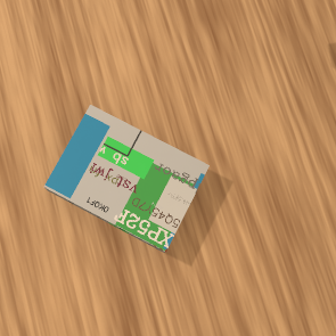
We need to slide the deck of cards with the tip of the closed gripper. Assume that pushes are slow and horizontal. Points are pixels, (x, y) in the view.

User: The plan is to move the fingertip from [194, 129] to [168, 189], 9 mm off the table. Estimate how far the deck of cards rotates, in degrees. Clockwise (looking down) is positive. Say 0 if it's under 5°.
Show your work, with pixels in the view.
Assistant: In the view, it goes mostly down.
The center of mass is at [126, 178].
The push's line passes right of the center of mass.
Pushing down, right of the center of mass, turns it clockwise.
Answer: 29
